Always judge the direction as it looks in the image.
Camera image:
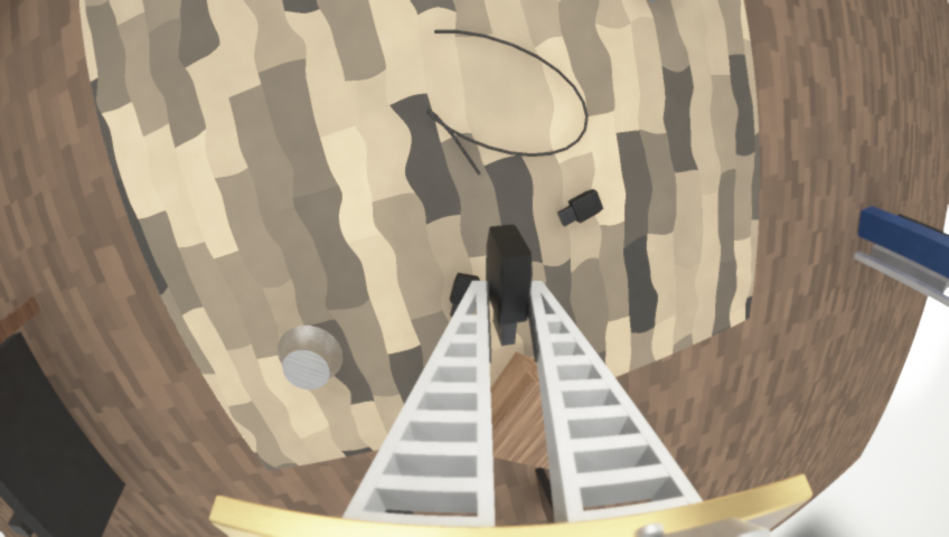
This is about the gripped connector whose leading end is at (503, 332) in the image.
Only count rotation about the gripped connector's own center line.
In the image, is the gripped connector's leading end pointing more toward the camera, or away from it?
away
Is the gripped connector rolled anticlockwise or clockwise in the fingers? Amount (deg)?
anticlockwise, 12°
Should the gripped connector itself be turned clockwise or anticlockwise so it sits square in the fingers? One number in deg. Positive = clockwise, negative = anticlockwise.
12
